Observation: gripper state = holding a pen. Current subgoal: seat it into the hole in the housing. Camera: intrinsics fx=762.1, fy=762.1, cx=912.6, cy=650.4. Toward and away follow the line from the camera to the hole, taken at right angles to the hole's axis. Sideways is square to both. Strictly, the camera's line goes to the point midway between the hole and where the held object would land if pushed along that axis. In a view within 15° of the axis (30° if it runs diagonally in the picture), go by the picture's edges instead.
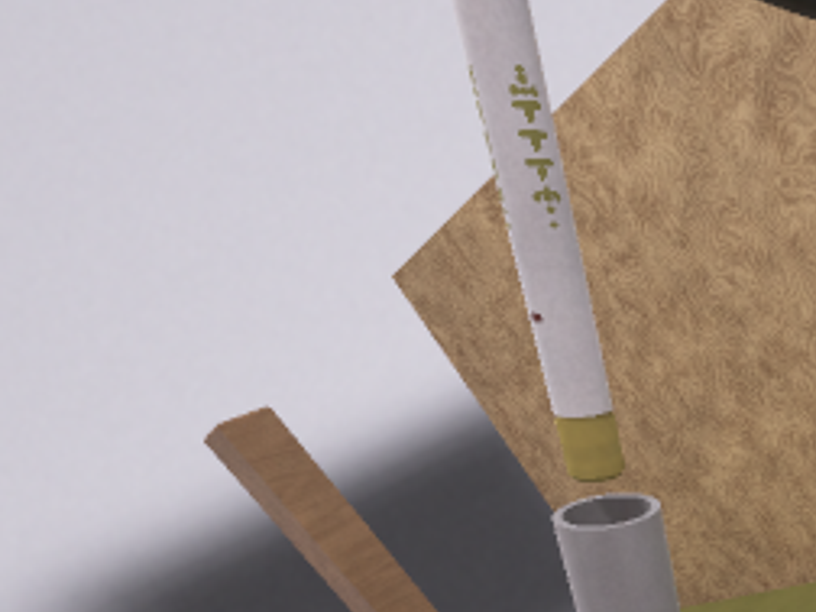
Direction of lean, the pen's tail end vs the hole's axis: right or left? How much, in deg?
0 deg
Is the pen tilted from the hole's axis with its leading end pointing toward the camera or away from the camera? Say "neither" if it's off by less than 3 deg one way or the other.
neither
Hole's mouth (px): (607, 510)
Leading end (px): (598, 476)
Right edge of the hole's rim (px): (651, 504)
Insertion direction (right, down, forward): [0.01, 0.86, 0.51]
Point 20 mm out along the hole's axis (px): (580, 389)
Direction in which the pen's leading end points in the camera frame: [0.01, 0.86, 0.51]
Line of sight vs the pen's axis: 74 deg
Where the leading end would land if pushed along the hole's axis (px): (606, 510)
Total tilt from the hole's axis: 0 deg
